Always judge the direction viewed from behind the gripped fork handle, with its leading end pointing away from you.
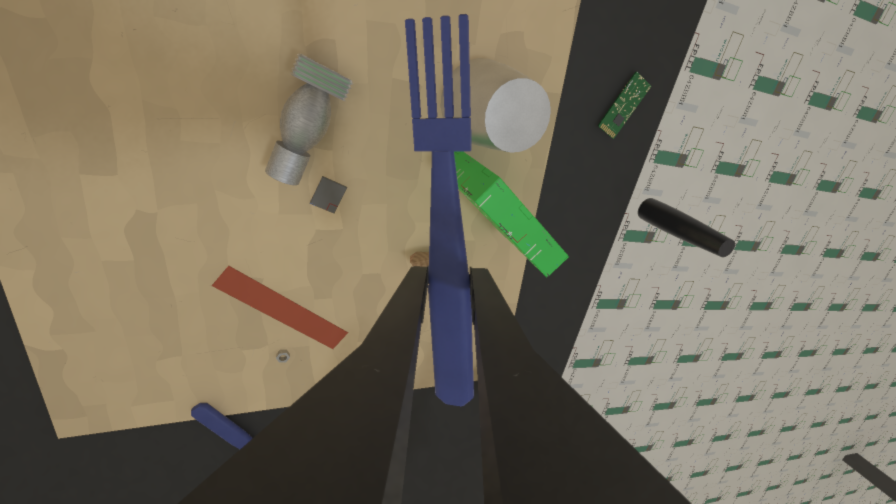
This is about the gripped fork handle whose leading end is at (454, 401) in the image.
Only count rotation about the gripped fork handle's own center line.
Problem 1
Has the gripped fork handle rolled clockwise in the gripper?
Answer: yes
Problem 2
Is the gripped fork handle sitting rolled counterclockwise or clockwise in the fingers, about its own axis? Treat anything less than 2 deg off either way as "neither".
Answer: clockwise
